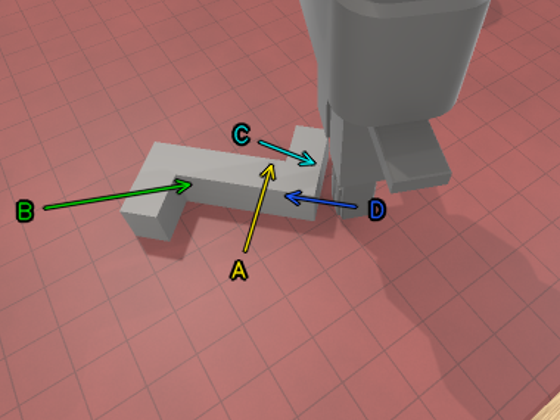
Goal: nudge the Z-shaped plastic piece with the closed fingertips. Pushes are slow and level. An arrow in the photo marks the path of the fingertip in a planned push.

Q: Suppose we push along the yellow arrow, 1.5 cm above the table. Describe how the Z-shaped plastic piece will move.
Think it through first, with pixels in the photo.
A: The push goes from (245, 251) to (271, 165).
In the photo, it goes mostly up.
The center of mass is at (234, 181). Projected to the push's height, it's at (233, 177).
The push's line passes right of the center of mass.
Pushing up, right of the center of mass, turns it counterclockwise.
Answer: It slides, and turns counterclockwise by about 30° (seen from above).
